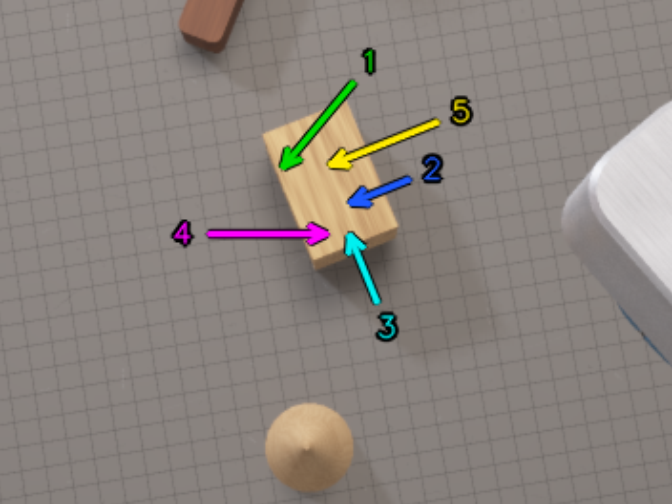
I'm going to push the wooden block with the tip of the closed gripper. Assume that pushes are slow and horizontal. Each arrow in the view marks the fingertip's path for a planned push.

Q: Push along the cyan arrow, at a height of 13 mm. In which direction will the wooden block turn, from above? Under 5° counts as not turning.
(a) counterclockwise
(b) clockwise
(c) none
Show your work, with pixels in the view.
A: The push goes from [376, 301] to [350, 236].
In the view, it goes mostly up.
The center of mass is at [330, 187].
The push's line passes through the center of mass.
Pushing up, through the center of mass, slides it with almost no turn.
Answer: c
